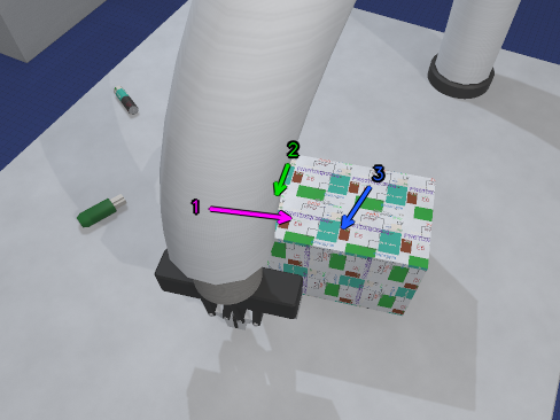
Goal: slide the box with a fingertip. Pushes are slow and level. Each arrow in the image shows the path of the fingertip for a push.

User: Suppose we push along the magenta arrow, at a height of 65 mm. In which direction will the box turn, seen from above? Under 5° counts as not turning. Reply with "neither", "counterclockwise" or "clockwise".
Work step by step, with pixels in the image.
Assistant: The push goes from [211, 208] to [289, 218].
In the image, it goes mostly right.
The center of mass is at [337, 233]. Projected to the push's height, it's at [338, 224].
The push's line passes through the center of mass.
Pushing right, through the center of mass, slides it with almost no turn.
Answer: neither
